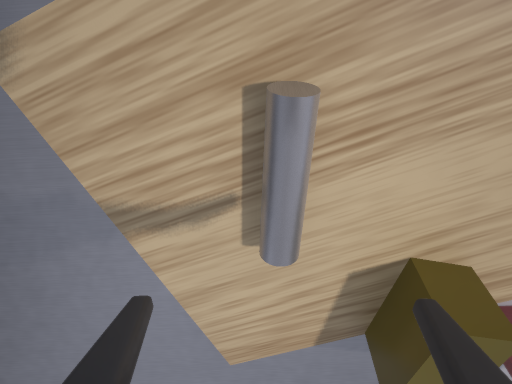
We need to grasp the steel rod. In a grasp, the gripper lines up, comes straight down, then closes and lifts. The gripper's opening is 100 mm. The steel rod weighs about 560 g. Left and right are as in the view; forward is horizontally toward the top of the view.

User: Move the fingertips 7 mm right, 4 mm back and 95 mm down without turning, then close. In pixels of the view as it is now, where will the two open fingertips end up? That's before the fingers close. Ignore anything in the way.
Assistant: (204, 180) and (367, 182)

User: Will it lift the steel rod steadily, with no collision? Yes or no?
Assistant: Yes
